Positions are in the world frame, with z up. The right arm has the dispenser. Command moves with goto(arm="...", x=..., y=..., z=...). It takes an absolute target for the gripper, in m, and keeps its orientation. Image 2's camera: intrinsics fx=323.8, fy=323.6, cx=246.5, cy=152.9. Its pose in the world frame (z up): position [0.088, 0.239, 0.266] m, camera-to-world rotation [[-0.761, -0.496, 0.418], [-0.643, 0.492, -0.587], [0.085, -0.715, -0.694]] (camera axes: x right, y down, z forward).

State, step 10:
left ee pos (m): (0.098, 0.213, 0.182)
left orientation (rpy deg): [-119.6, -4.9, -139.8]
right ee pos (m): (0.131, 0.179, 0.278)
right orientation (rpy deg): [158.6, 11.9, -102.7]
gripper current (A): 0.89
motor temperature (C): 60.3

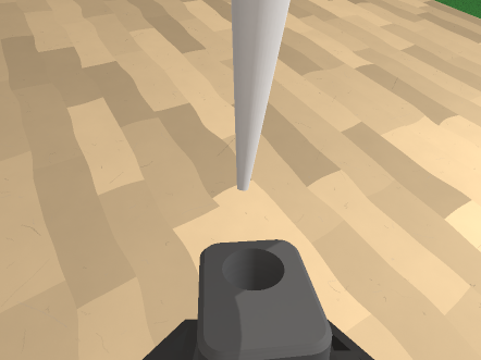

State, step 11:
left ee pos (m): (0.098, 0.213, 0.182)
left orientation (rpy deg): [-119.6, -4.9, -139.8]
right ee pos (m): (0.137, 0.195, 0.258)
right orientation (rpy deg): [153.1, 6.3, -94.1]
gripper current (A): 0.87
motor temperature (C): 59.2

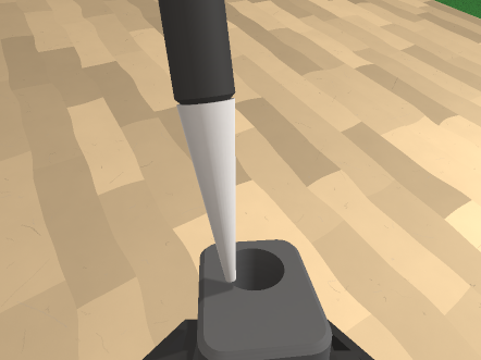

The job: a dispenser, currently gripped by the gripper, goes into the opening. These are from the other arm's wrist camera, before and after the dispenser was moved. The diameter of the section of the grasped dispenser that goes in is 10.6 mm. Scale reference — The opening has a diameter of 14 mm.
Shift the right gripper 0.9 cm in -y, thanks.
goto(arm="right", x=0.137, y=0.186, z=0.258)
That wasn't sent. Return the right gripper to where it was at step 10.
goto(arm="right", x=0.131, y=0.179, z=0.278)
